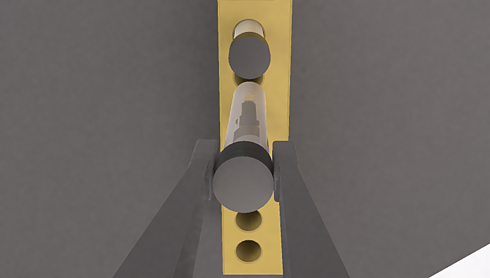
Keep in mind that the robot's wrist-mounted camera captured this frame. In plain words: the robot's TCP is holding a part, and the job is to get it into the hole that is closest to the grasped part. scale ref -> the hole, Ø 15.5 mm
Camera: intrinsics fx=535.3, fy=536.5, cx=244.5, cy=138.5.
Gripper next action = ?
It's lined up and straight, so slide it straight in.
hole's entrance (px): [248, 76]
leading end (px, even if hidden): [249, 96]
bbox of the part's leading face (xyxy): [235, 82, 263, 110]
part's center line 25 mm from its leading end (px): [248, 112]
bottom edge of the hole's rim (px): [248, 90]
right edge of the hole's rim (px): [263, 76]
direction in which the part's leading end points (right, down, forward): [0.03, -0.33, 0.94]
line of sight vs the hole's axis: 14°
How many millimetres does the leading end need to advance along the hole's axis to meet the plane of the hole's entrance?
Hard to tell from nearly end-on: about 16 to 45 mm. A look from the side would settle it.
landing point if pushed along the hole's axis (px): [248, 76]
